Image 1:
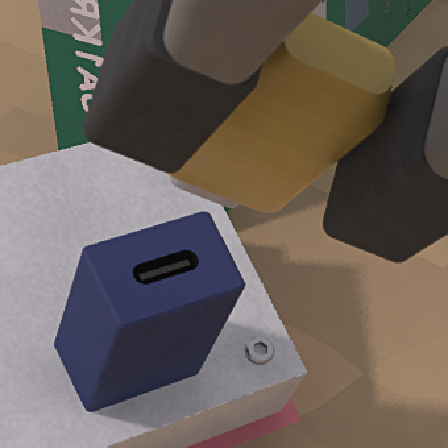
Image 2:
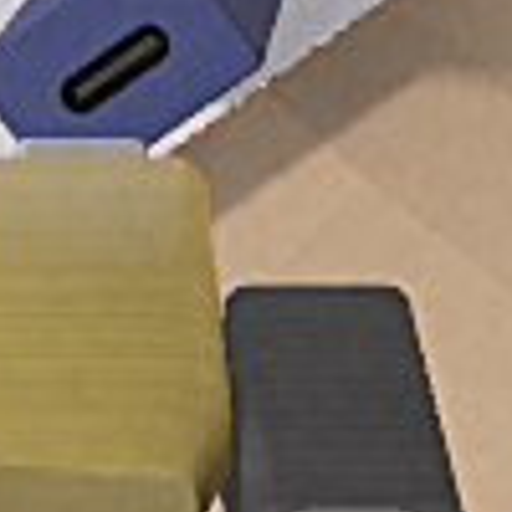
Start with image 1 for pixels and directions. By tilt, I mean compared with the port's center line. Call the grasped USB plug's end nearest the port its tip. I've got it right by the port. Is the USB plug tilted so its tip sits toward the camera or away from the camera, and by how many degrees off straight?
Tip away from the camera, 8°

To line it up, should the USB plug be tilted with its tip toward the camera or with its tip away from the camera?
Tilt it 8° with its tip toward the camera.

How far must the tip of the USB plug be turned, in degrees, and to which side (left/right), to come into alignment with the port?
9 degrees, right

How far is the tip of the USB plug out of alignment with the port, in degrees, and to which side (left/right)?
9 degrees, left

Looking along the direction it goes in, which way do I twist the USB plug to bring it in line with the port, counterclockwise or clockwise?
Twist it 38° counterclockwise.
